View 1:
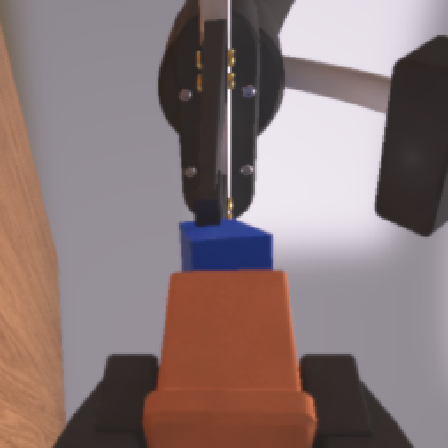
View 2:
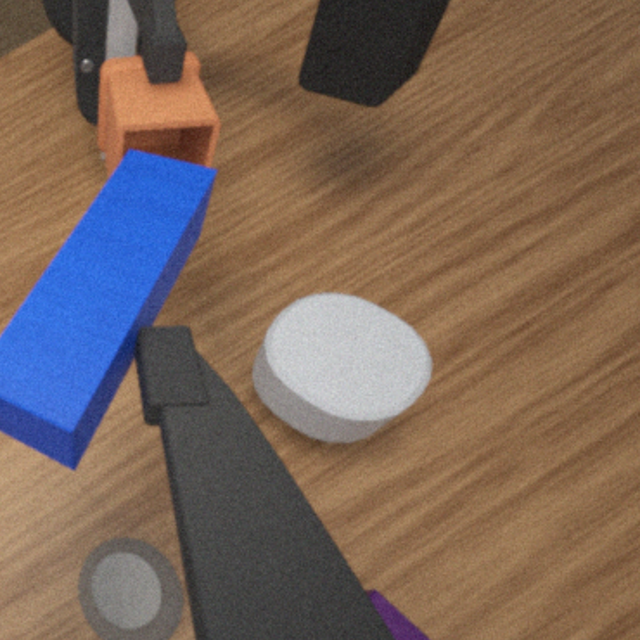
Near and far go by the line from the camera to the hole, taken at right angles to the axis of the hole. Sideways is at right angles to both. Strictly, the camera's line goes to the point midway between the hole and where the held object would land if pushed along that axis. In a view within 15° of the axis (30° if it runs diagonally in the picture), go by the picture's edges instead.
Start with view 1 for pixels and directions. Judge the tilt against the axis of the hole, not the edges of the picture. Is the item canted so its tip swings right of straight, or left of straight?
Right
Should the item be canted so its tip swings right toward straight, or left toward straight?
Left
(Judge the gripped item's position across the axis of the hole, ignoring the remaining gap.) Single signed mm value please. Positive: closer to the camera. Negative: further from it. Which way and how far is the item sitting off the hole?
-1.1
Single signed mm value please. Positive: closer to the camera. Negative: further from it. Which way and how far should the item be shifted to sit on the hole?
1.1
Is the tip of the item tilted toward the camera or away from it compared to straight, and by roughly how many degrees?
Toward the camera, 29°
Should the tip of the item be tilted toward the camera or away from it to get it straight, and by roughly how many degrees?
Away from the camera, 29°
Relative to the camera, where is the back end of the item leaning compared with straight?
Away from the camera
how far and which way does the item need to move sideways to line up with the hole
1.3 mm left
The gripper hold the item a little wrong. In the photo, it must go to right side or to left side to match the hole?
Left side
